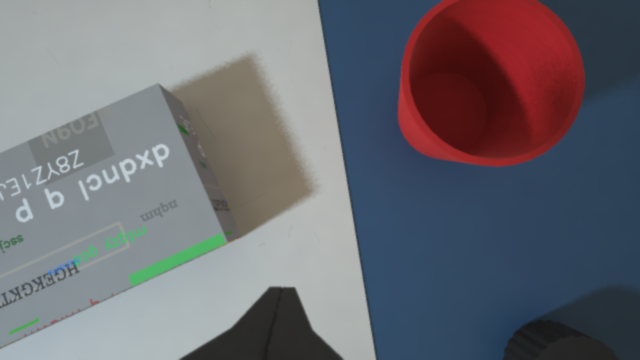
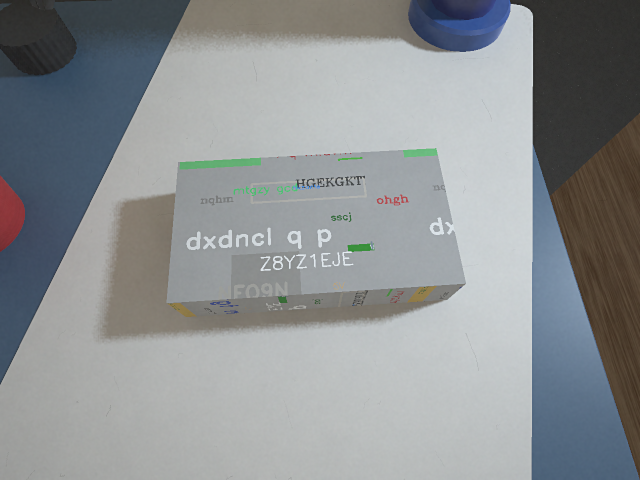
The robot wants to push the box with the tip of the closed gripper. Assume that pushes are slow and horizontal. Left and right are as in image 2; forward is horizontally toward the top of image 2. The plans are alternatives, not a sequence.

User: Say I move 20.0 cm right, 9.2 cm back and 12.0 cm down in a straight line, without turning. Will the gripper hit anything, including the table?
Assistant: Yes.

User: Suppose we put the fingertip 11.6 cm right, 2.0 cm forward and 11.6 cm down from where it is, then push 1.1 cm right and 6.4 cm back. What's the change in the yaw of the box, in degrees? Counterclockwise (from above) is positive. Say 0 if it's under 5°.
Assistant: 0

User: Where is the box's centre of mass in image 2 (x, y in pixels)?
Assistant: (313, 231)
